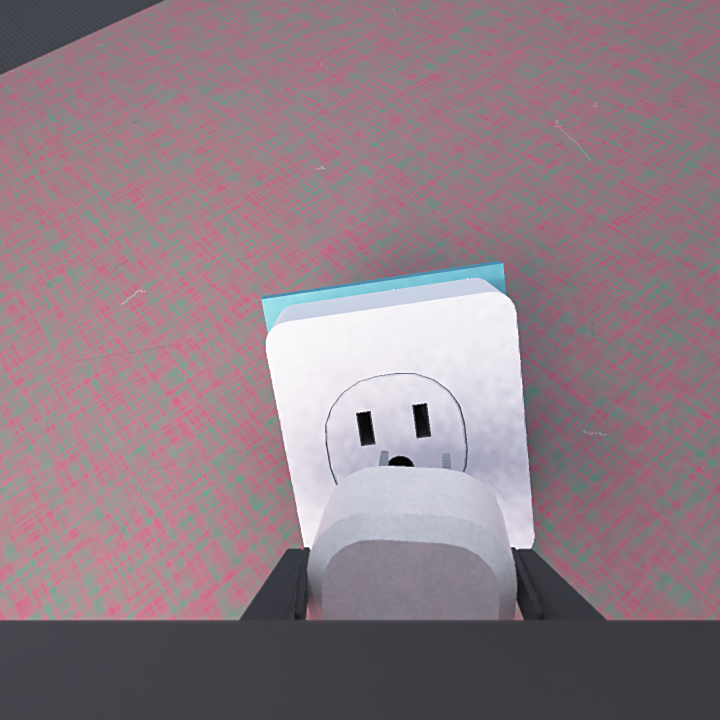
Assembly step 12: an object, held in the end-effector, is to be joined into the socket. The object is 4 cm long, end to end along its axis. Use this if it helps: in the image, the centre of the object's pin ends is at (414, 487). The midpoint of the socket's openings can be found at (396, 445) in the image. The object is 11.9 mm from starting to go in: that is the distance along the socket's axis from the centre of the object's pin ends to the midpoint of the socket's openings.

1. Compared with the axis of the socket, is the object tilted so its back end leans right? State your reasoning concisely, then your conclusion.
Leading end at (414, 487)
30 mm back along its center line: (410, 568)
If it were straight, that would be at (431, 572)
The difference has a component of 19.2 px left
At about 6.06 px/mm, that's 19.2 / 6.06 = 3.2 mm
Its back end leans asin(3.2 / 30) = 6° that way, so its leading end points right
So: No

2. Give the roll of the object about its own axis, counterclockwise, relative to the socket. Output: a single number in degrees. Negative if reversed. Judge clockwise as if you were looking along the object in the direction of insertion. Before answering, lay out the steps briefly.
Across its leading end, its midline runs from (380, 486) to (448, 489)
Matched to the socket, that would run from (381, 490) to (448, 484)
So it's rolled about 9° clockwise
So: -9

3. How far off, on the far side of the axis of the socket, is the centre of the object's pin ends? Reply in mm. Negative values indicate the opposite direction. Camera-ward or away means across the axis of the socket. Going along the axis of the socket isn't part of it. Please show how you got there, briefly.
Leading end at (414, 487), socket at (396, 445)
Gap along the axis ≈ 11.9 mm
Pushed straight in, it lands at (409, 463)
Its miss has a component of 20.0 px farther from the camera
Scale that way ≈ 4.03 px/mm
Offset = 20.0 / 4.03 = 5.0 mm
So: +5.0

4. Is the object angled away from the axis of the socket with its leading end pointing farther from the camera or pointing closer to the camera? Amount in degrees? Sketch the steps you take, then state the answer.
If it were straight, the object would be seen about 28° from end-on
It's seen about 26° from end-on
Its back end leans 28 - 26 = 2° closer to the camera, so its leading end points farther from the camera
So: 2 deg farther

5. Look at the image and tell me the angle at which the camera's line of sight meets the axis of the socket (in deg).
24
